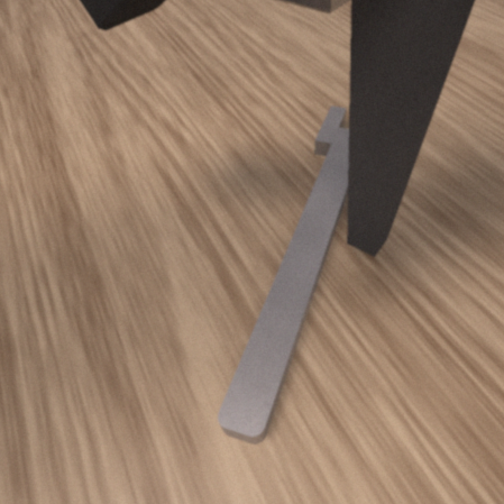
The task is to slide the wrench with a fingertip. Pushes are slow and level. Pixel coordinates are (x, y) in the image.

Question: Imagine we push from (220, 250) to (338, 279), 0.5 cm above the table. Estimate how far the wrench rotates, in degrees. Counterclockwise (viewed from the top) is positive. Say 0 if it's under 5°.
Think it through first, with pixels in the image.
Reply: In the image, it goes mostly right.
The center of mass is at (321, 214).
The push's line passes below the center of mass.
Pushing right, below the center of mass, turns it counterclockwise.
Answer: 20
